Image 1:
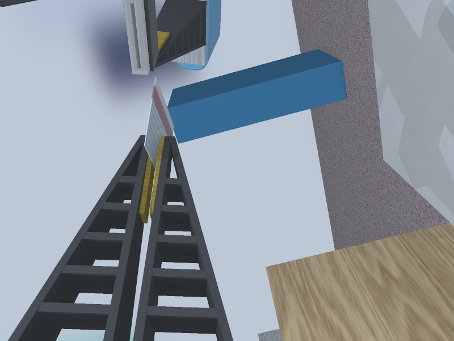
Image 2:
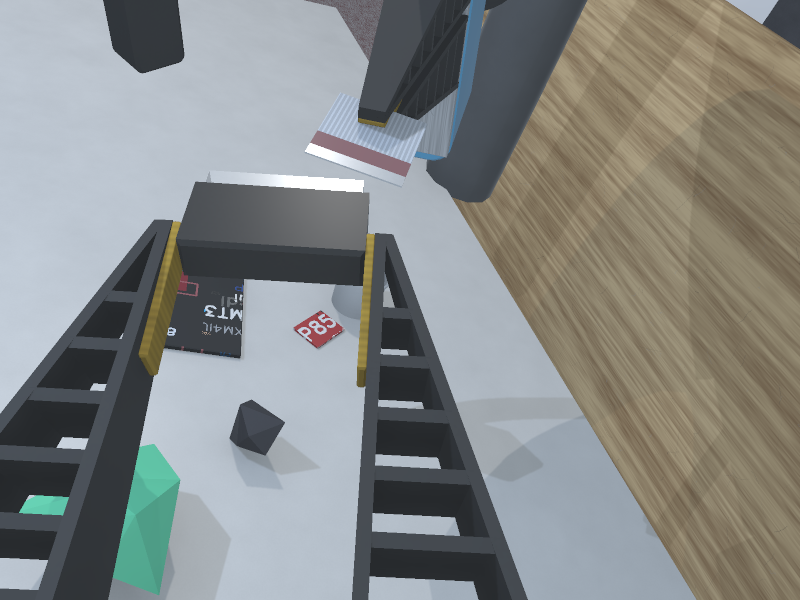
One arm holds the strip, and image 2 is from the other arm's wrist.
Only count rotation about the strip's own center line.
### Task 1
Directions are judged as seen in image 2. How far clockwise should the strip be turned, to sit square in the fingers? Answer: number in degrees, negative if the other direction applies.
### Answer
-10

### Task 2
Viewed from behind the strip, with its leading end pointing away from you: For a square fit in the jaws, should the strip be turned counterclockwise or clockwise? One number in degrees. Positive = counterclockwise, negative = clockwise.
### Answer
-10

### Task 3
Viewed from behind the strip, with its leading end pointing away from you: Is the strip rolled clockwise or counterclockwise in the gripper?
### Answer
counterclockwise
